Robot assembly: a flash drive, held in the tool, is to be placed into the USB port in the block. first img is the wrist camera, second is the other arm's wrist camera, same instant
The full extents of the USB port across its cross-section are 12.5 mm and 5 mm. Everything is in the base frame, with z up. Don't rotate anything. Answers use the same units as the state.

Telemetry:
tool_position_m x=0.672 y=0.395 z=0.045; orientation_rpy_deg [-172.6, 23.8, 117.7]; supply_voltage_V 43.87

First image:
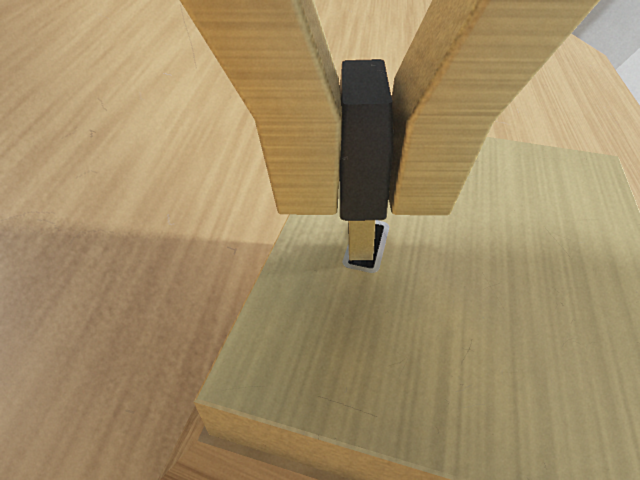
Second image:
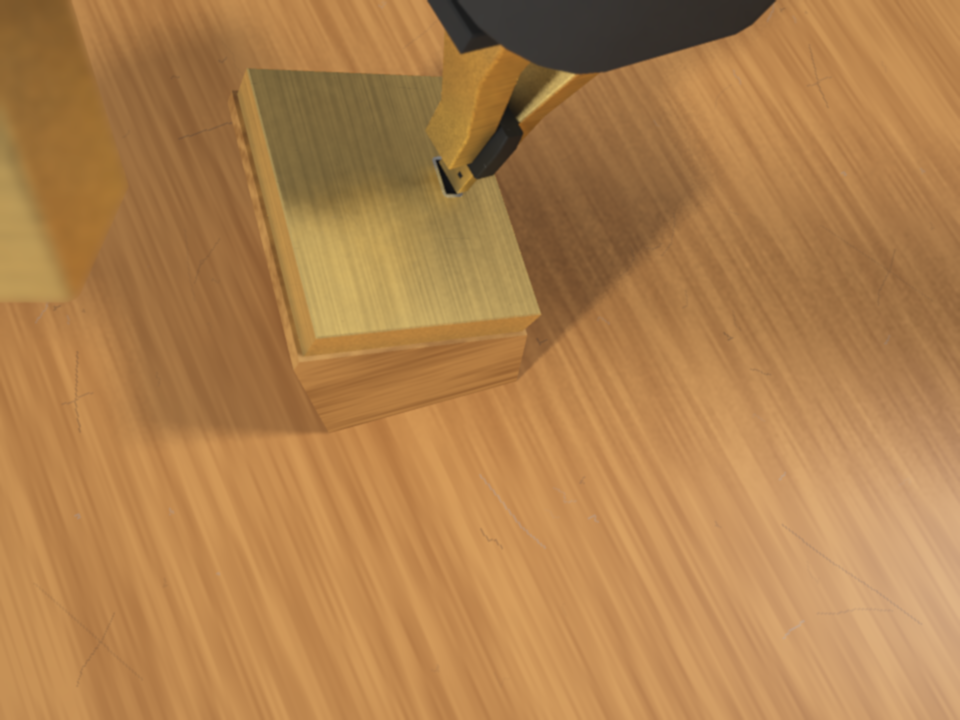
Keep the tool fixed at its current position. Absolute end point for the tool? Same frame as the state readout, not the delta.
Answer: x=0.672 y=0.395 z=0.045
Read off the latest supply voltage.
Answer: 43.87 V
